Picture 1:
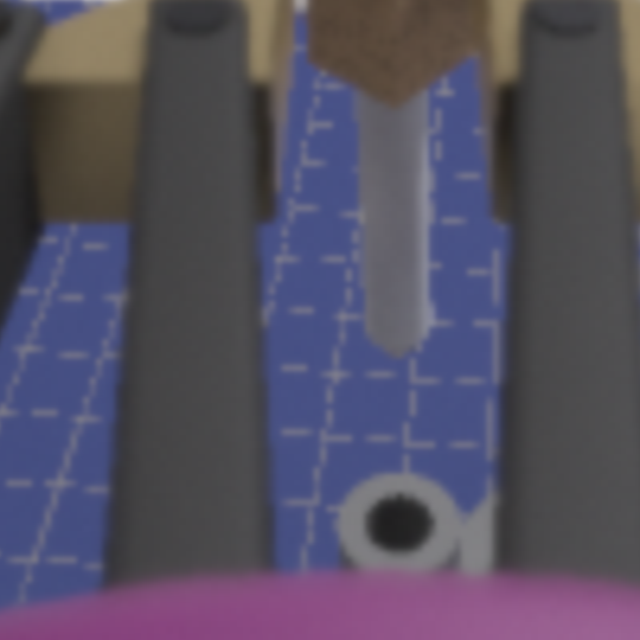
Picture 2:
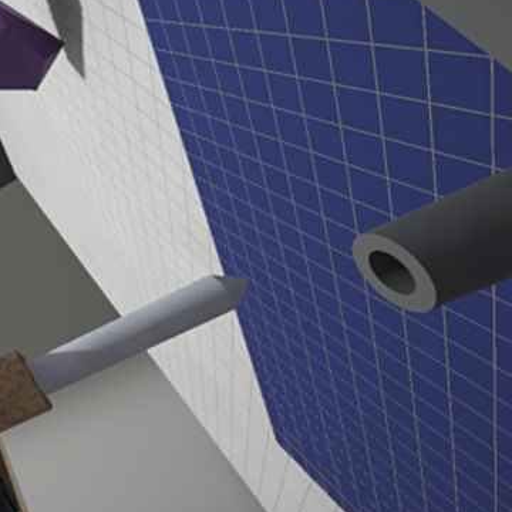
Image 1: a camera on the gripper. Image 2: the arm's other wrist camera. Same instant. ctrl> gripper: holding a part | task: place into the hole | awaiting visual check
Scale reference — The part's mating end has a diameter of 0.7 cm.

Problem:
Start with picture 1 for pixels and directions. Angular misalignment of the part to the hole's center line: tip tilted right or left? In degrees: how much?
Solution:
1.3° right
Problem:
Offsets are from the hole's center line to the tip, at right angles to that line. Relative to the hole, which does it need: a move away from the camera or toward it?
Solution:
toward
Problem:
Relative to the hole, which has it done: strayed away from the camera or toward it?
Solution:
away
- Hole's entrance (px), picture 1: [399, 523]
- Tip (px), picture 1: [398, 353]
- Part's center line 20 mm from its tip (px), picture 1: [394, 209]
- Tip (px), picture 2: [246, 280]
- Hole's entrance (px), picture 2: [391, 272]
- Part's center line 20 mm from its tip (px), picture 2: [129, 335]
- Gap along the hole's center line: 12.2 mm
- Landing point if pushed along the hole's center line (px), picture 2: [326, 244]
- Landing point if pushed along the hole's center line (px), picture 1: [397, 433]
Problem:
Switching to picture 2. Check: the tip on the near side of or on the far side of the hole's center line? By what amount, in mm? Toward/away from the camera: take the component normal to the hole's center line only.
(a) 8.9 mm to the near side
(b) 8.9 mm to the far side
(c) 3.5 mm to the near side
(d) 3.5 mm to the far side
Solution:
b
